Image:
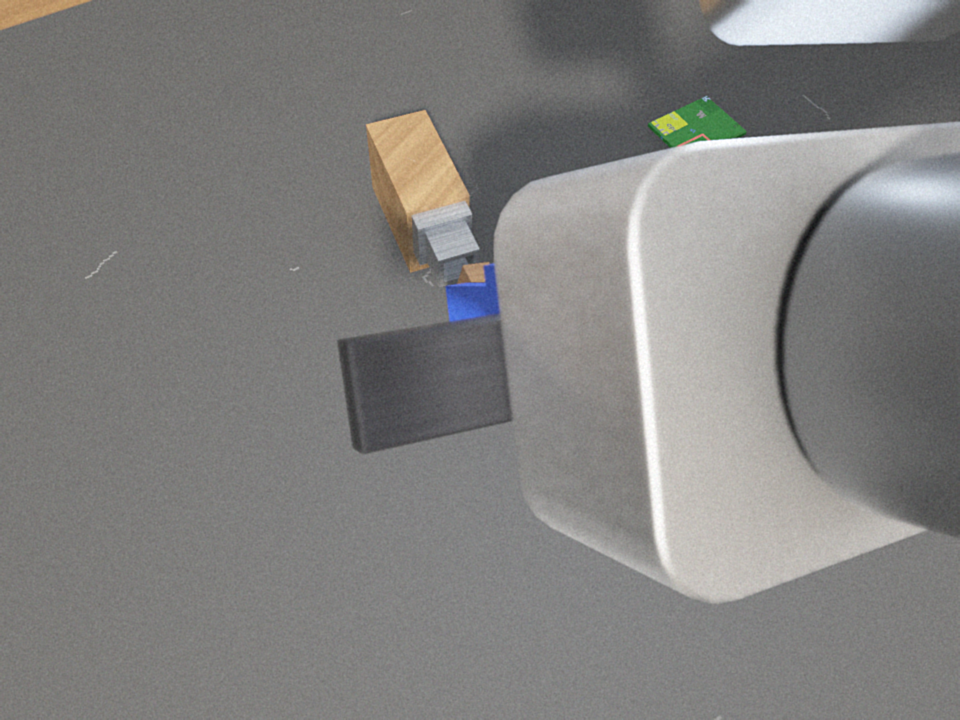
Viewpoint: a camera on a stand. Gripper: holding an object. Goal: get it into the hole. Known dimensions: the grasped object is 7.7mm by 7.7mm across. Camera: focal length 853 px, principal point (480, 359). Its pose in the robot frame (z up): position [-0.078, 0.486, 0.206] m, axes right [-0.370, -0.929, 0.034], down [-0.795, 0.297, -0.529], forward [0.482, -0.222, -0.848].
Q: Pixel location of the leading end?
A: (472, 273)

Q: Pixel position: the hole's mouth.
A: (458, 268)

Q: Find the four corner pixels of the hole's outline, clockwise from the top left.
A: (444, 263), (473, 254), (473, 273), (444, 282)

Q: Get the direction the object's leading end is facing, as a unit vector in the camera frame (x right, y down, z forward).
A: [-0.38, -0.77, 0.52]

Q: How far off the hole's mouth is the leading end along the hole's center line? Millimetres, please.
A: 7 mm

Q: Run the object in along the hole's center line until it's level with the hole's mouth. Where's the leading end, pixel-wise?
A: (463, 255)

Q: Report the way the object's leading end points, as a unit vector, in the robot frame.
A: [1.00, 0.01, -0.04]

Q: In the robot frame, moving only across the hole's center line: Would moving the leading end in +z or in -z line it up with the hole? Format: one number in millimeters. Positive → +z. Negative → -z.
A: -5

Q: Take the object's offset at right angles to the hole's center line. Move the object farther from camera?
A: Yes

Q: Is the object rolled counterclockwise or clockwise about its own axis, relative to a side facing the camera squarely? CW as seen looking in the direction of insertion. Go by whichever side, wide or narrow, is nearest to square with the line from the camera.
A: clockwise

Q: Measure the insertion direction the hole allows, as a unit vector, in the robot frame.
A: [1.00, 0.00, 0.00]

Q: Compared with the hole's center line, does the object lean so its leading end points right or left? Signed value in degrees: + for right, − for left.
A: -1

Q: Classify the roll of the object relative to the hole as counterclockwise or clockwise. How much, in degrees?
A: 13° clockwise

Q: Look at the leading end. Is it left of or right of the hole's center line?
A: right

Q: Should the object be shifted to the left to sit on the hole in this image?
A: Yes
